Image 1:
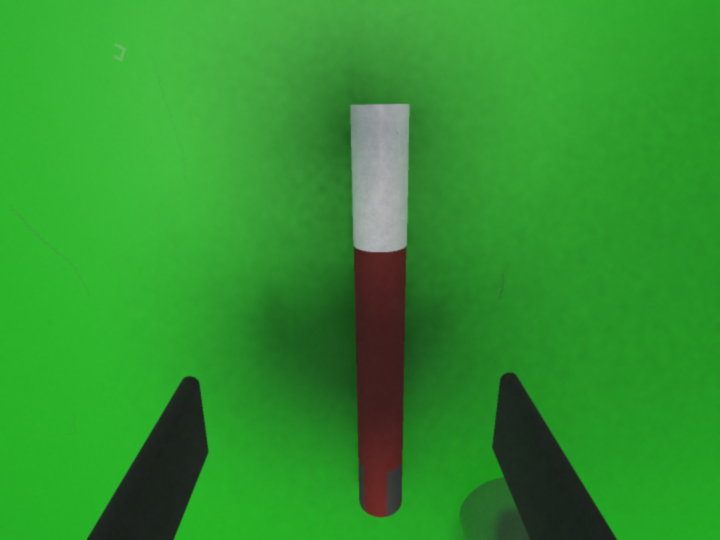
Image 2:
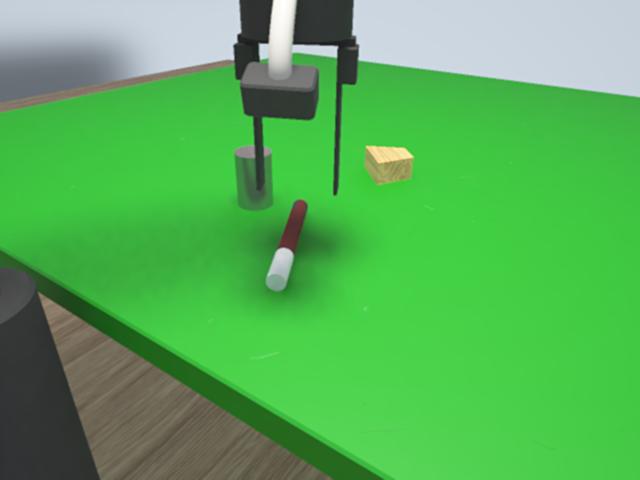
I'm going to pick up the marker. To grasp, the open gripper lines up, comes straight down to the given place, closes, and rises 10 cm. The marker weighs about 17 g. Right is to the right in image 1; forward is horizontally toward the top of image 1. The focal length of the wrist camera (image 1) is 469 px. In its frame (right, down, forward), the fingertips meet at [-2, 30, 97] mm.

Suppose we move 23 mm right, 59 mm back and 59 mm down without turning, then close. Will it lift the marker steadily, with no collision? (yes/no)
yes
